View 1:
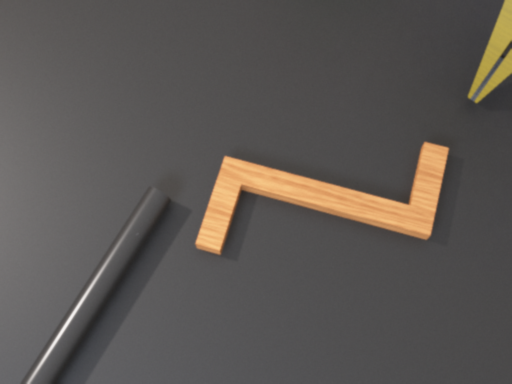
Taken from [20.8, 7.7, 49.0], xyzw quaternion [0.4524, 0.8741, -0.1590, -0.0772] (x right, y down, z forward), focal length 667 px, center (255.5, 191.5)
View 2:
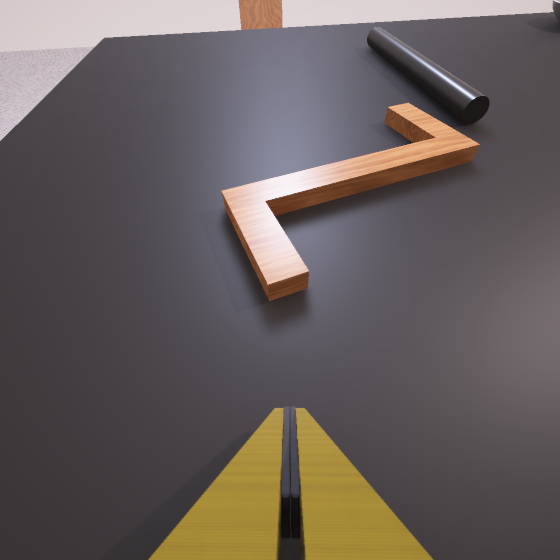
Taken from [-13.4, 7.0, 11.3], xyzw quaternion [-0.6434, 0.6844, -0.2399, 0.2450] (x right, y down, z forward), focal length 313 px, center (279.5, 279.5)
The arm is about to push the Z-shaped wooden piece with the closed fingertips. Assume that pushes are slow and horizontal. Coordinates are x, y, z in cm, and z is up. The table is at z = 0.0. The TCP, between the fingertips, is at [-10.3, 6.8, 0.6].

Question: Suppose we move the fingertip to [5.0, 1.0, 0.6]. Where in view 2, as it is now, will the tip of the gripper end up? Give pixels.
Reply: [362, 162]

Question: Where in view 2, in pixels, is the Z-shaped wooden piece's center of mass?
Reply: [357, 174]

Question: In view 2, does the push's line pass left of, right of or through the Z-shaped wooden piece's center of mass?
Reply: Through it

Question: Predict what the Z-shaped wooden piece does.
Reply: It slides along with almost no turn.

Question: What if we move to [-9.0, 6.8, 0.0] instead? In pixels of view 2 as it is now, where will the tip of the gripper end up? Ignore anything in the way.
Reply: [287, 386]

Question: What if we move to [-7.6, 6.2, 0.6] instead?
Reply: [298, 343]
